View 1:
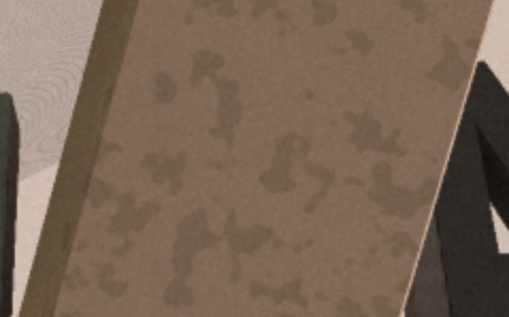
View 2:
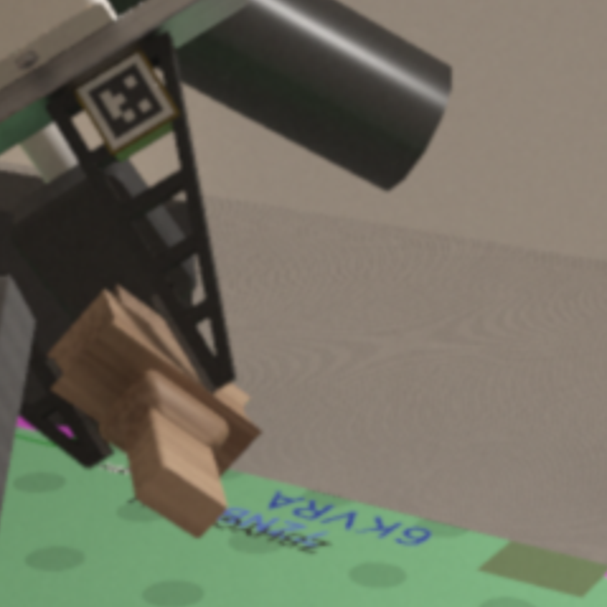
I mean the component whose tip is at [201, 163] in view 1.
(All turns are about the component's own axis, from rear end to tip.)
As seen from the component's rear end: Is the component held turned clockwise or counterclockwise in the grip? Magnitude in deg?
clockwise, 18°
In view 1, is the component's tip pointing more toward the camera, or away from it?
away
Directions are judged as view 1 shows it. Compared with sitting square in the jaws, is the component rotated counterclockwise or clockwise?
clockwise
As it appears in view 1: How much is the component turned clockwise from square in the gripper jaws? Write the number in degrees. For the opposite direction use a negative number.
18
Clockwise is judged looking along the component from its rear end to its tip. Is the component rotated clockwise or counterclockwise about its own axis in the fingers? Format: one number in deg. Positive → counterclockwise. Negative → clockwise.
-18
